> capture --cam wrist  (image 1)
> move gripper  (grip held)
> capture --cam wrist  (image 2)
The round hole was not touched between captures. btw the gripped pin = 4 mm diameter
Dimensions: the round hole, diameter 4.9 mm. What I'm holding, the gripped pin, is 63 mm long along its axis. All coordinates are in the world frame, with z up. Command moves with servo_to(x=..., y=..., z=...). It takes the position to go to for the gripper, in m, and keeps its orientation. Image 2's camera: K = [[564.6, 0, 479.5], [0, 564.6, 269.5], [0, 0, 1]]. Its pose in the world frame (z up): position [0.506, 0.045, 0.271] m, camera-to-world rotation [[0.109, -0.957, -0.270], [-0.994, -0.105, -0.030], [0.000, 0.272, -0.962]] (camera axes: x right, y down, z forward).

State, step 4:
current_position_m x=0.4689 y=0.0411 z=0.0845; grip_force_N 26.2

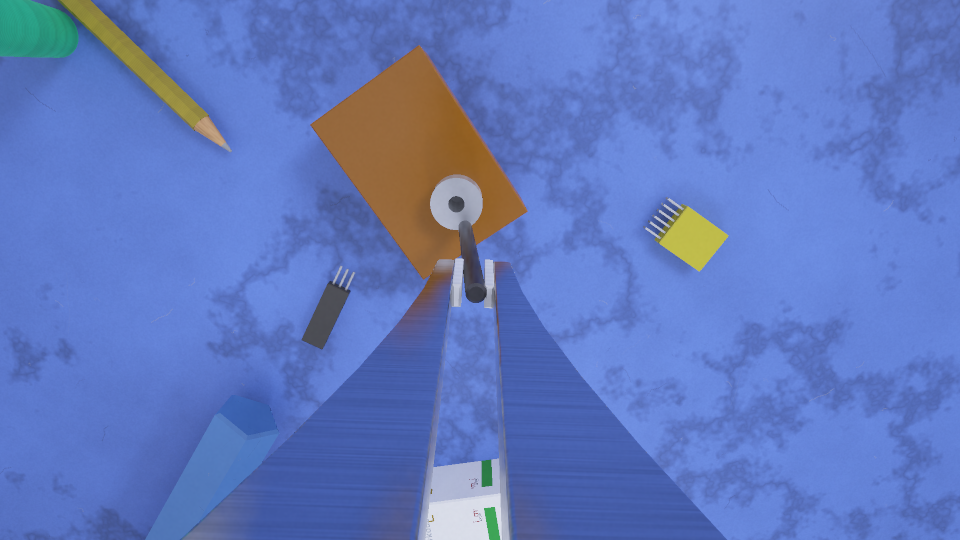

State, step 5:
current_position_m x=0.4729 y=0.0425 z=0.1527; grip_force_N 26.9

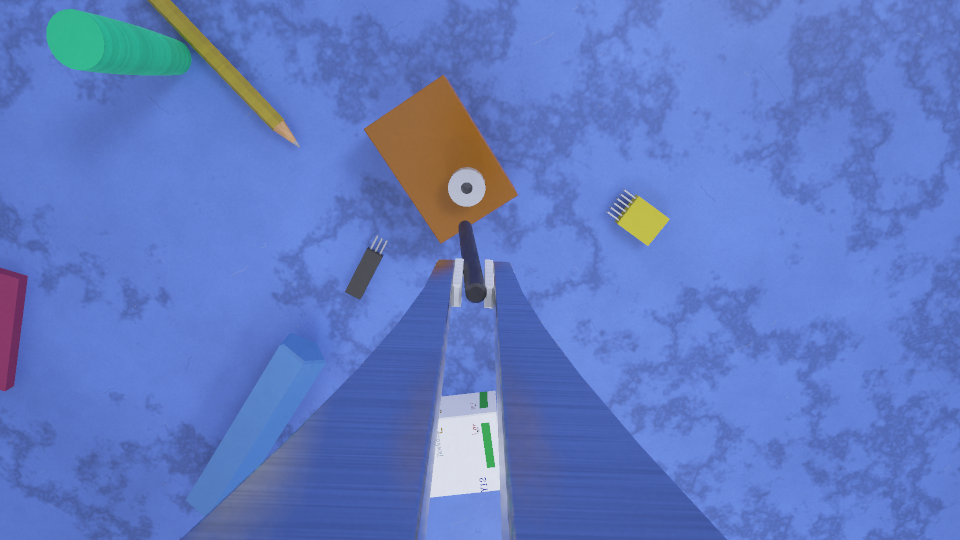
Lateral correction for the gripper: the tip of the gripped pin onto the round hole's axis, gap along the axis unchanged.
servo_to(x=0.4748, y=0.0438, z=0.1527)
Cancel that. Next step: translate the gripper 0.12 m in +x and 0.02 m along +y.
servo_to(x=0.5929, y=0.0625, z=0.1527)
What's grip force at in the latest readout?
26.9 N
